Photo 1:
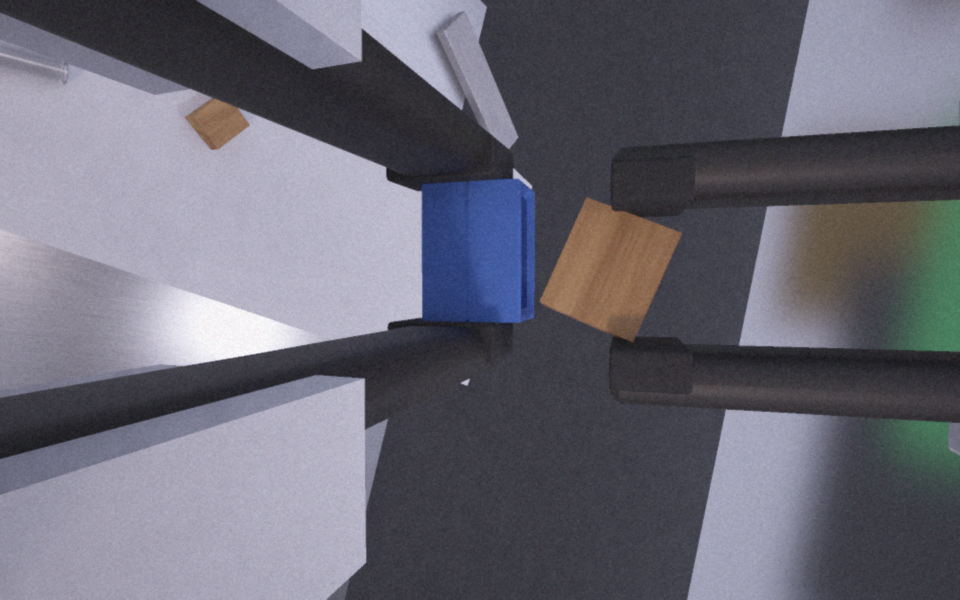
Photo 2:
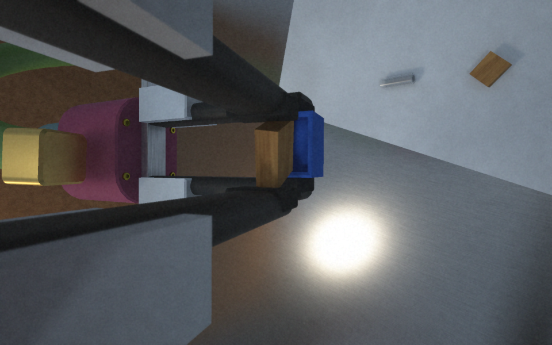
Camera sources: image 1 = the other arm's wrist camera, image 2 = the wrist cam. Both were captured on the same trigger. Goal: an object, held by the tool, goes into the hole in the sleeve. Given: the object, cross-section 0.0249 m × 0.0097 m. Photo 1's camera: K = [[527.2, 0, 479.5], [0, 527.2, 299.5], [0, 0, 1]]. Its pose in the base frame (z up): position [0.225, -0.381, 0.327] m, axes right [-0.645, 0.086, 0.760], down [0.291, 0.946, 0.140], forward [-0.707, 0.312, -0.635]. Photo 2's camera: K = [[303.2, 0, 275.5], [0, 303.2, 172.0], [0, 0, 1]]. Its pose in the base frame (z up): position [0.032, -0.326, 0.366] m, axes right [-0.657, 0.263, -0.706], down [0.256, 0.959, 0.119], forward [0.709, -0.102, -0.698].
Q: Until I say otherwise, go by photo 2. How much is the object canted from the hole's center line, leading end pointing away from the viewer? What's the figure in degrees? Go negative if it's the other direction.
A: 7

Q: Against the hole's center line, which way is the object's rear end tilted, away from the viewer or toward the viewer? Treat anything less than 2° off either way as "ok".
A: Toward
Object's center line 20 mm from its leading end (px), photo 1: (649, 288)

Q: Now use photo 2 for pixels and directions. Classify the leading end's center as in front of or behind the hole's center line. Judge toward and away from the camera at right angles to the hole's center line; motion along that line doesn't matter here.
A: Behind

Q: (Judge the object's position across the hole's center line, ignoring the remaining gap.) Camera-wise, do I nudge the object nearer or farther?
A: nearer

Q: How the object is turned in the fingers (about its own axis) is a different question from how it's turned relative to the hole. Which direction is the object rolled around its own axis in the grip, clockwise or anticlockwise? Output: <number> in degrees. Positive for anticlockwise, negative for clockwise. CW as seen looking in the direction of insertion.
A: -8
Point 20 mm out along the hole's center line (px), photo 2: (280, 140)

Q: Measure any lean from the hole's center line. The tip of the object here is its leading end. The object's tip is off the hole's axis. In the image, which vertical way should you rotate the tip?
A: Down
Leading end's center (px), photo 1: (564, 253)
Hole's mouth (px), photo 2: (295, 144)
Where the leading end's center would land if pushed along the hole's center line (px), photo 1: (525, 254)
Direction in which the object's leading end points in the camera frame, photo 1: [-0.89, -0.40, 0.24]
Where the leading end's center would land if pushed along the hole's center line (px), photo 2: (289, 145)
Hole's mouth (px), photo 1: (527, 252)
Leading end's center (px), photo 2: (283, 144)
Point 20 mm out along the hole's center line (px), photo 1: (614, 251)

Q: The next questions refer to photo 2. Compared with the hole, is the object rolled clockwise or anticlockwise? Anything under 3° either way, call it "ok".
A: Clockwise

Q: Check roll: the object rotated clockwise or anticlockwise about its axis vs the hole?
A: Clockwise

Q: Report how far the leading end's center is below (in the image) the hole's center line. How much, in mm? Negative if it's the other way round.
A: 1

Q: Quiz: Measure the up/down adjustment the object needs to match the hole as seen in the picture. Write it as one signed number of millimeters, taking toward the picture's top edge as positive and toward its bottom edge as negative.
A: +1 mm
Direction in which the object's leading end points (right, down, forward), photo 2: [0.34, -0.39, 0.86]
